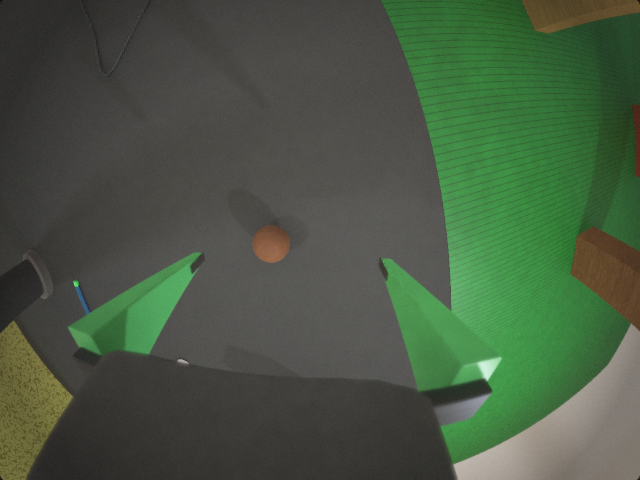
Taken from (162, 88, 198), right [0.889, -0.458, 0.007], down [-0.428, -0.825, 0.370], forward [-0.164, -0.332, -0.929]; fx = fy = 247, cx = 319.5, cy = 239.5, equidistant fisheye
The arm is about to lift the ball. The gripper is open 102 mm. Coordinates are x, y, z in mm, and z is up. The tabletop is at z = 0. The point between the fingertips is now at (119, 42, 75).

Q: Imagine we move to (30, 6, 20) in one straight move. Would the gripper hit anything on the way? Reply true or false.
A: false

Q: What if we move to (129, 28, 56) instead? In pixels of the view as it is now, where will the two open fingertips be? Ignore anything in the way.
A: (238, 254) and (392, 258)

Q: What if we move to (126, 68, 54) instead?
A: (203, 204) and (365, 206)

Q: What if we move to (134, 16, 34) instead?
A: (261, 252) and (396, 255)
